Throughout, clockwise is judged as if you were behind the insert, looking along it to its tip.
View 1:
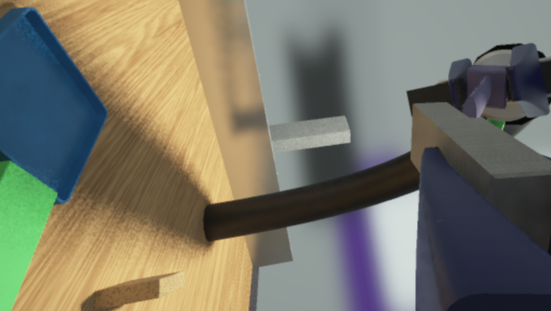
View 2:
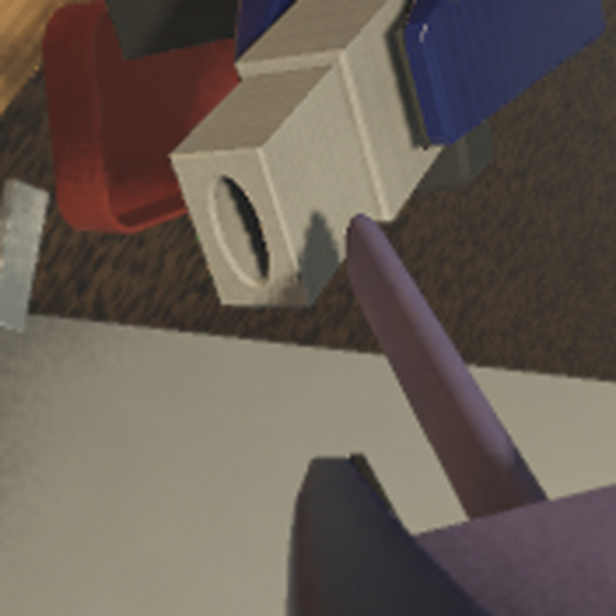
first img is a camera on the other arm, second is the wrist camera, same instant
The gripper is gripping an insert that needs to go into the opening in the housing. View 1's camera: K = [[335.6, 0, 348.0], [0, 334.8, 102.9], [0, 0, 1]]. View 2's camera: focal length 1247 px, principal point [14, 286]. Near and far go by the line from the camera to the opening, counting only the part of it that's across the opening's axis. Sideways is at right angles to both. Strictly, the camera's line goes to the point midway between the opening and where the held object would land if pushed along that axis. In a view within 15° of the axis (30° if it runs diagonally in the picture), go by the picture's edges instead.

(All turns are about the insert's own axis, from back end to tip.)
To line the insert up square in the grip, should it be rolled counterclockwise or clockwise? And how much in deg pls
16° clockwise

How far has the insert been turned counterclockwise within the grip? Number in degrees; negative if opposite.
16
